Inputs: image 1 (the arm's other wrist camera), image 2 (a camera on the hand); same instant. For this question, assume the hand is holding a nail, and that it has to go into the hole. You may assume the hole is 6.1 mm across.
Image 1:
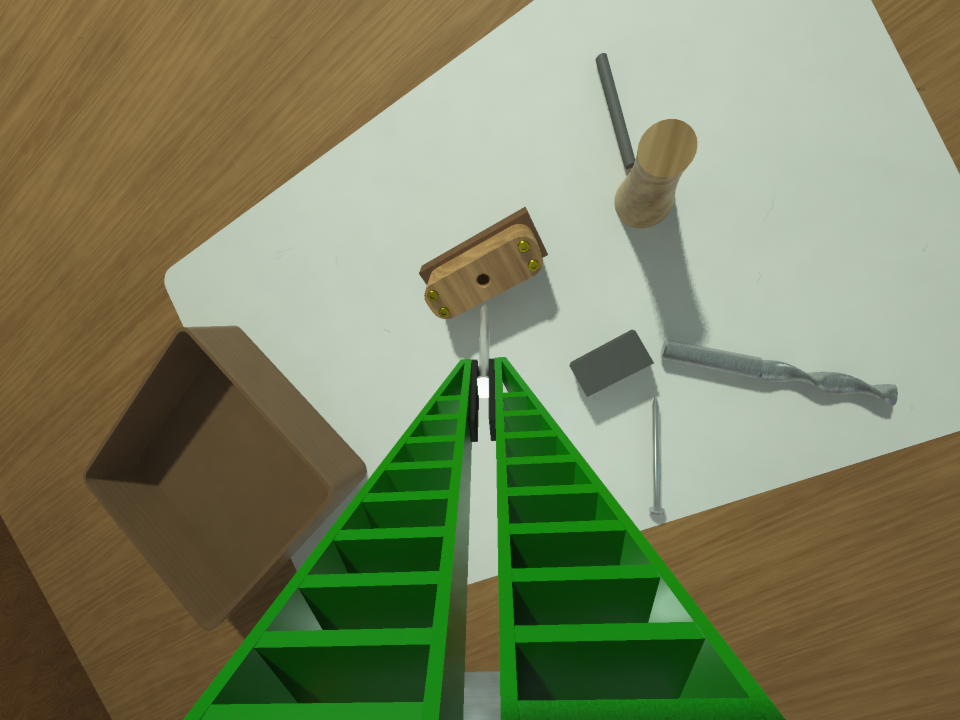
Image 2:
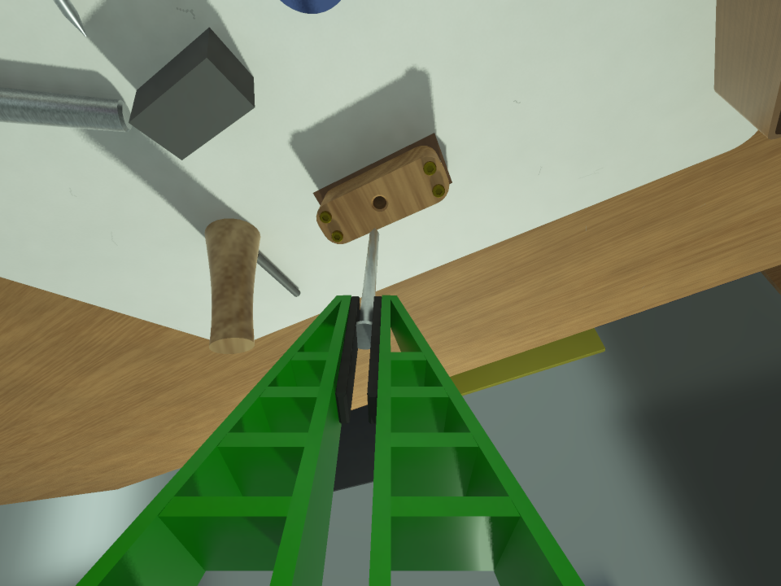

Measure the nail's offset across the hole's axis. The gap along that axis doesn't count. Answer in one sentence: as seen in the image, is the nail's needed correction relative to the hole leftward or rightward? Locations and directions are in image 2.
Its needed correction is rightward.
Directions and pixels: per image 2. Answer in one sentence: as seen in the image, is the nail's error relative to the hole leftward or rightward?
Its error is leftward.
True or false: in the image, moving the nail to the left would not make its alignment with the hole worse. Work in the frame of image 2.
False
